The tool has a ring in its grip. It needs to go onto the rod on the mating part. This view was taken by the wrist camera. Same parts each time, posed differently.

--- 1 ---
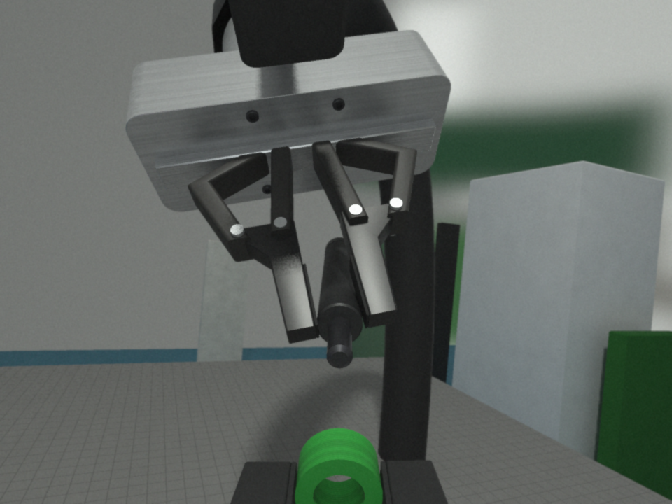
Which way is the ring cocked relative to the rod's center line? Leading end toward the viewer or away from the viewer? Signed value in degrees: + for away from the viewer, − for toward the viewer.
2
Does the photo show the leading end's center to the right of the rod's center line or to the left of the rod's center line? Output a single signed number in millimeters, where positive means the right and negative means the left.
-0.3
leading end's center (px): (338, 461)
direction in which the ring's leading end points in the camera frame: [-0.01, -0.22, 0.97]

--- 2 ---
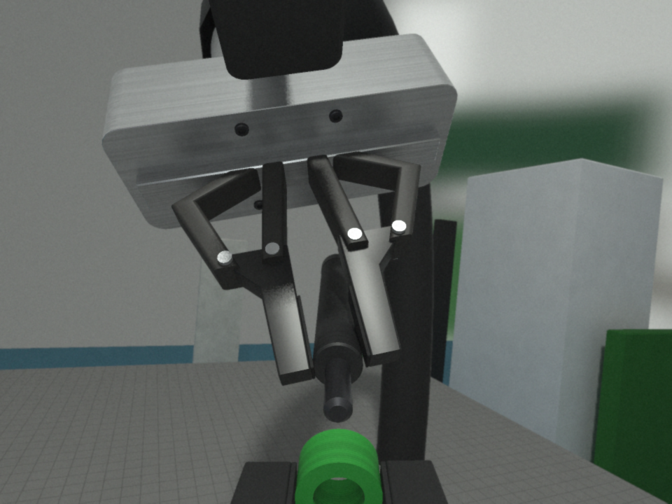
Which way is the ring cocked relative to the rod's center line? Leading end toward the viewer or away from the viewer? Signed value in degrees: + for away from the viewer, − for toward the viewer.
0
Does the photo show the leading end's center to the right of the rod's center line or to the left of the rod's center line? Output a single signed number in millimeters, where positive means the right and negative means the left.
0.0
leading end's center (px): (338, 461)
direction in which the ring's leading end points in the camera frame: [0.00, -0.27, 0.96]

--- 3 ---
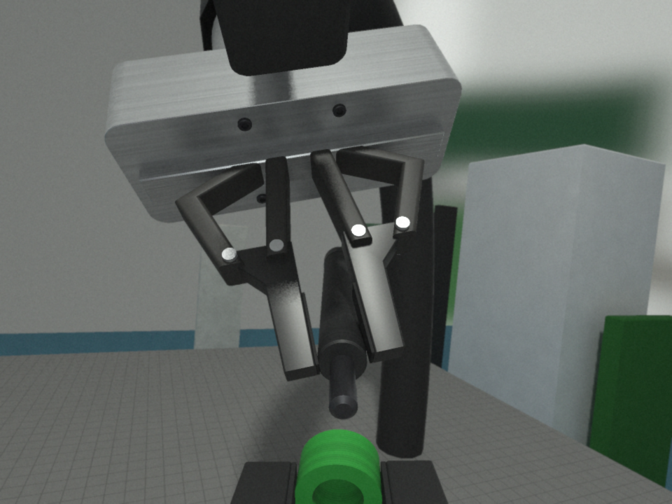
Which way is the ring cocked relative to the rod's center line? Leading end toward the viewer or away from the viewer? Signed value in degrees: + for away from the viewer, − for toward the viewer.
0
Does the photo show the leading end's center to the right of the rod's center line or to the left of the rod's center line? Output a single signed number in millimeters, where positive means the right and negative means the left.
-1.0
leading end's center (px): (339, 460)
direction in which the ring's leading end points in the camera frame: [0.05, -0.31, 0.95]

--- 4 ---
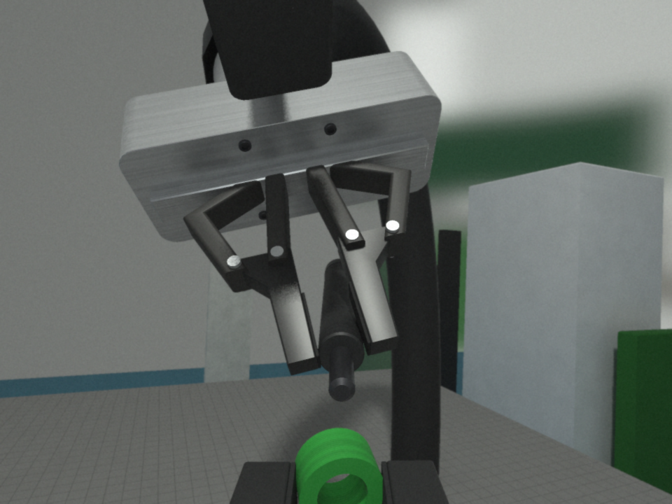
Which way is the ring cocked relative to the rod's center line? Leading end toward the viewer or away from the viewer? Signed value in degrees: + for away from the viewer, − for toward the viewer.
2
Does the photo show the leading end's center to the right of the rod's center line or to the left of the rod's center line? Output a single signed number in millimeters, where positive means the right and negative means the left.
-2.0
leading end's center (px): (333, 462)
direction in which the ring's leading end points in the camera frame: [-0.19, -0.21, 0.96]

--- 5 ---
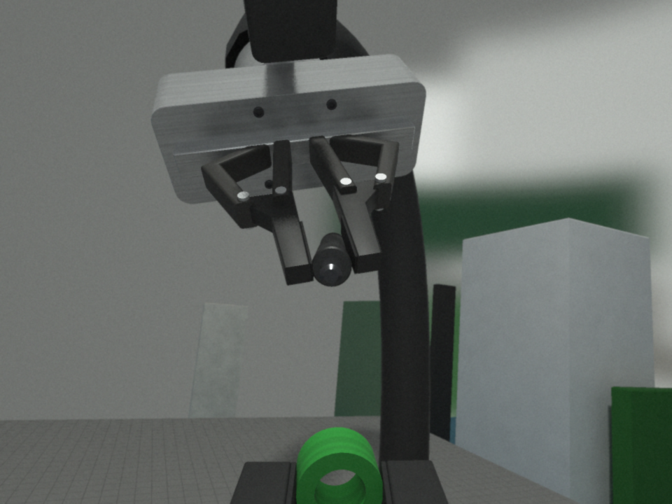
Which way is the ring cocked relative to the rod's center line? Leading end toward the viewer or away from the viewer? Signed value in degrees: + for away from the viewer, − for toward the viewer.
0
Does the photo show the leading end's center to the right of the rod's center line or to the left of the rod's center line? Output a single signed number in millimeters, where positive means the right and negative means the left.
2.4
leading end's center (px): (335, 463)
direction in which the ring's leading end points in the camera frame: [-0.09, -0.11, 0.99]

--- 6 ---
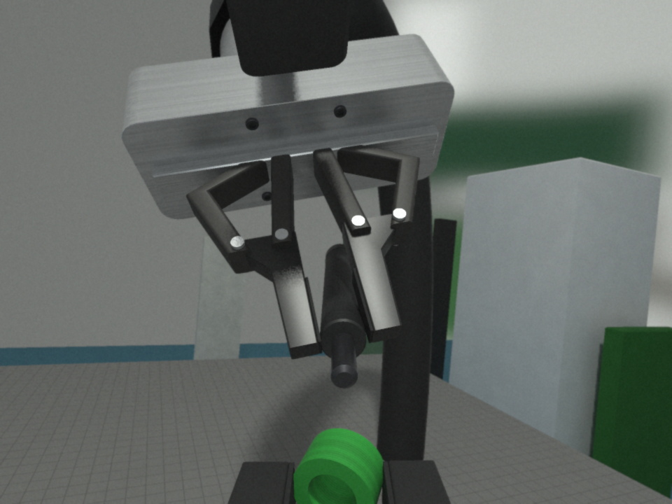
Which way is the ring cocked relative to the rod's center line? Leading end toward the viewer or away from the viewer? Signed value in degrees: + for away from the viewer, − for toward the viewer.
2
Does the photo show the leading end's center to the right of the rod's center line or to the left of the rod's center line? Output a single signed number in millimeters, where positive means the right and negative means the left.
-0.1
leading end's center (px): (346, 462)
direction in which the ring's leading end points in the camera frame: [0.33, -0.24, 0.91]

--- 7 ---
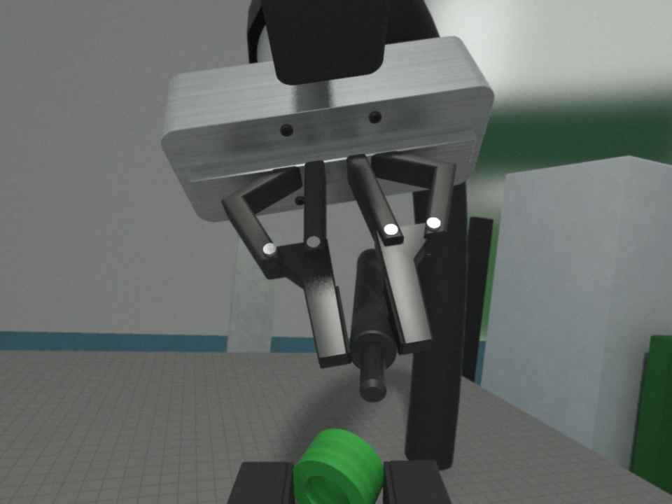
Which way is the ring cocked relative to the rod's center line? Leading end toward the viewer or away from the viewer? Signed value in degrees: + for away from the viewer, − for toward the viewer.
-3
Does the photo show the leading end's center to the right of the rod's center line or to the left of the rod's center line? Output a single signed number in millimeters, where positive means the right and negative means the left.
-5.1
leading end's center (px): (348, 462)
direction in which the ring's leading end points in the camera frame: [0.45, -0.30, 0.84]

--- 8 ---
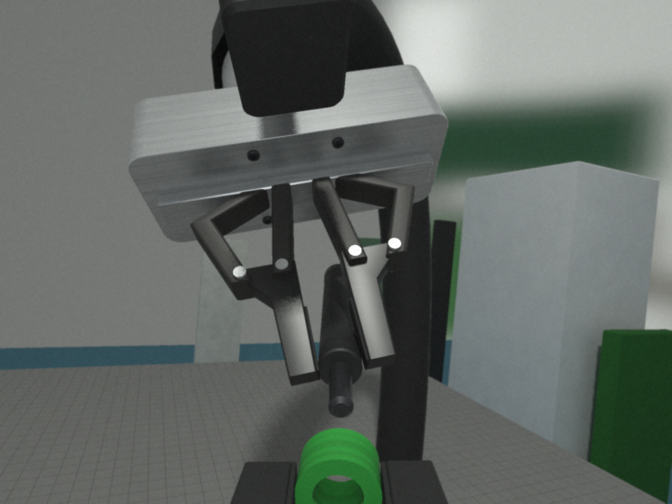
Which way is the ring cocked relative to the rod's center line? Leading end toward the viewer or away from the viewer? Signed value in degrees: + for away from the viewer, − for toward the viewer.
3
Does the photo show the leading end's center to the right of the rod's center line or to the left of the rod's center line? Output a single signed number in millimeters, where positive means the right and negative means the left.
-0.4
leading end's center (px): (339, 461)
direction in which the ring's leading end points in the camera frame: [0.04, -0.23, 0.97]
